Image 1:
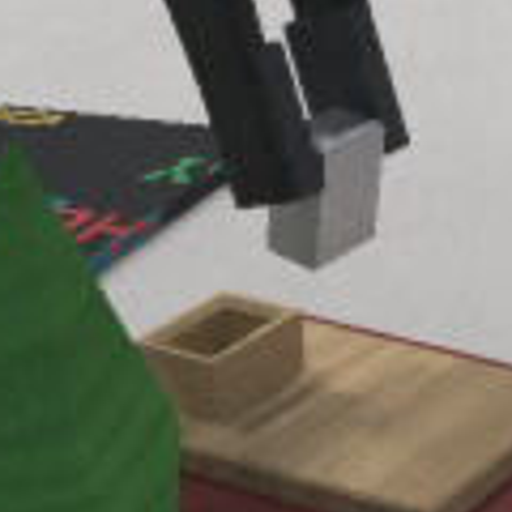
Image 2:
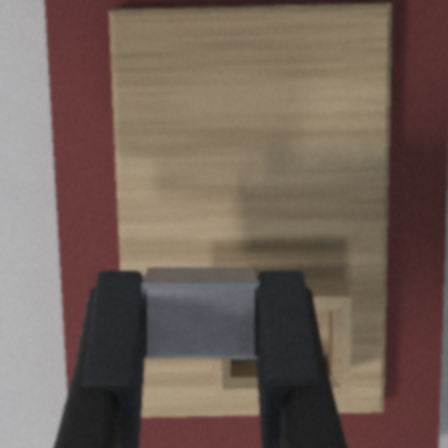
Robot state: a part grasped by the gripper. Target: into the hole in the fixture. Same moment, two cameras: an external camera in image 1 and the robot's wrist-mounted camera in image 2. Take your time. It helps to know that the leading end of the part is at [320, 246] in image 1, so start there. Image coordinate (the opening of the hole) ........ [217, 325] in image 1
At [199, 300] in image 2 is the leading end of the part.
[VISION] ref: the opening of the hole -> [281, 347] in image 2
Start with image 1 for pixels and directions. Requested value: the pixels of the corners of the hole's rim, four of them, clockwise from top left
[156, 338], [223, 299], [277, 312], [210, 352]

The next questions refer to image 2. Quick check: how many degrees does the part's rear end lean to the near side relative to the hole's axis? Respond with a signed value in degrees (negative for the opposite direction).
10.4

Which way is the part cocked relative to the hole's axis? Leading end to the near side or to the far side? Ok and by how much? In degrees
Far side, 10.4°

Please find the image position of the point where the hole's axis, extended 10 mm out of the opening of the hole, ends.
[286, 372]

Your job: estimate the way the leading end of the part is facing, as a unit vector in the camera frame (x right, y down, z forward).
[-0.01, -0.09, 1.00]

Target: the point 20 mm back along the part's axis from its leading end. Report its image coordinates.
[200, 322]

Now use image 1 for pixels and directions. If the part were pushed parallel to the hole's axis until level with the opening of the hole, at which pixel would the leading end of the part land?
[325, 309]

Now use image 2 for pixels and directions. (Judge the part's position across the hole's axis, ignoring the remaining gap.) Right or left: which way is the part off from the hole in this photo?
It's off to the left.

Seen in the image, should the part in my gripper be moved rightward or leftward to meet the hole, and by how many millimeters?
Rightward, 11.2 mm

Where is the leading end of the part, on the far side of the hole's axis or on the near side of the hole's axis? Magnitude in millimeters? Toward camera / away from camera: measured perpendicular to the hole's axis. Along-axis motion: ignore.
Near side, 12.3 mm

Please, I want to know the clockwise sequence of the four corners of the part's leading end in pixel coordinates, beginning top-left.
[152, 271], [246, 271], [246, 328], [153, 328]

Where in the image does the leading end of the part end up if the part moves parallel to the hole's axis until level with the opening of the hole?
[199, 278]

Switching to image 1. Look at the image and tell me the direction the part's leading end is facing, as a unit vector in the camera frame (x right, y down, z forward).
[-0.12, 0.91, 0.39]
